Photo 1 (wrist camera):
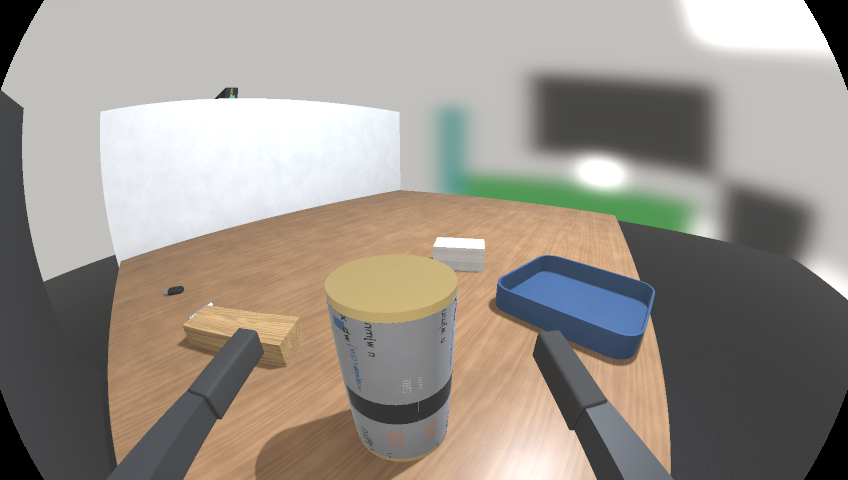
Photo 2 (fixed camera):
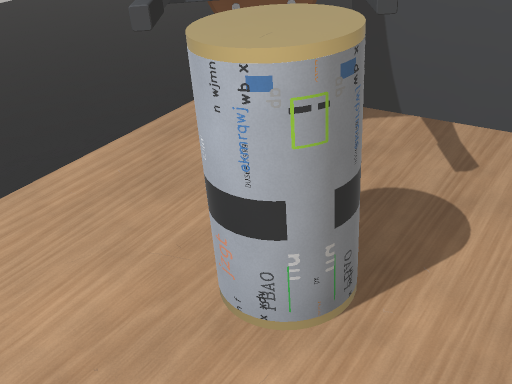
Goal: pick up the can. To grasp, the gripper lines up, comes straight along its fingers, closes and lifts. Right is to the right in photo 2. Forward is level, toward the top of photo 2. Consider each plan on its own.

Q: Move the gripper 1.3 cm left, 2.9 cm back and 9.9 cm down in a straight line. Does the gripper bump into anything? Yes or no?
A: Yes

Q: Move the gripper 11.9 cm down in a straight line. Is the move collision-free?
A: No.

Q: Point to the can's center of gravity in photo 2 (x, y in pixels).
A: (281, 169)

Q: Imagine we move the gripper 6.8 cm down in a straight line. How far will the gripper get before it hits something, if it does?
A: All the way

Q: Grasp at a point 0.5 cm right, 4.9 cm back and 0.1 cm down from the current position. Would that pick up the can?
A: Yes.

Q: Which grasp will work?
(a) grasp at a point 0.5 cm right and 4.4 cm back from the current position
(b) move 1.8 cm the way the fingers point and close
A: (a)

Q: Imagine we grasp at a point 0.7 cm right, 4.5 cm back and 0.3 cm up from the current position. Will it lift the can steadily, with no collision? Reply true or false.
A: true

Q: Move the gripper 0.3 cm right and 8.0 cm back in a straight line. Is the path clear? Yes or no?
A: Yes

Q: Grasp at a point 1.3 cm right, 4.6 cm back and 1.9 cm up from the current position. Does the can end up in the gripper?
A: No

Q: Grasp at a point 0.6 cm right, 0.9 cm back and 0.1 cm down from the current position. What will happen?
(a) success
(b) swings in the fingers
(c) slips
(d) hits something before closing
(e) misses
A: e
